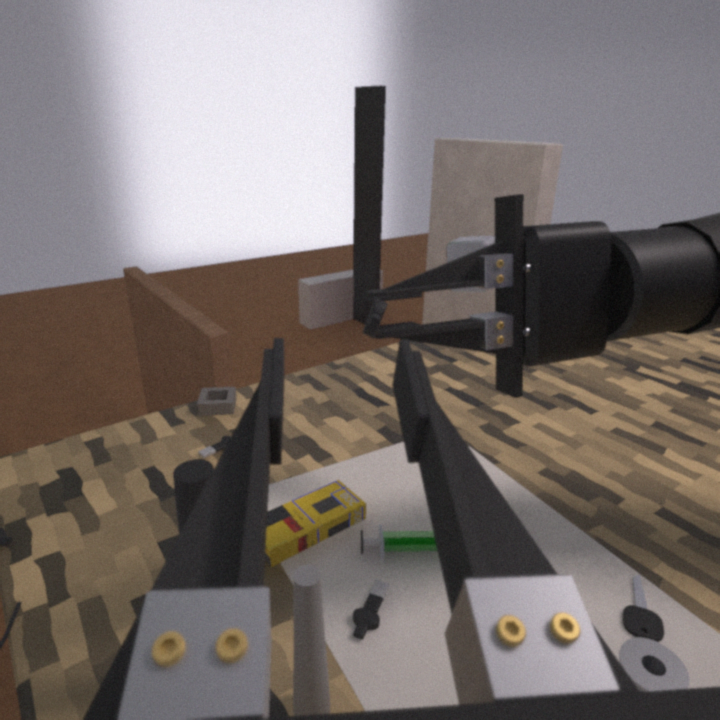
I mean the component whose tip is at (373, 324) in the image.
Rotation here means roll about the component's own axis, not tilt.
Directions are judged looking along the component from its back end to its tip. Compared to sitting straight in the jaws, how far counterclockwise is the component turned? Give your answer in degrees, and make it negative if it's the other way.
24.2
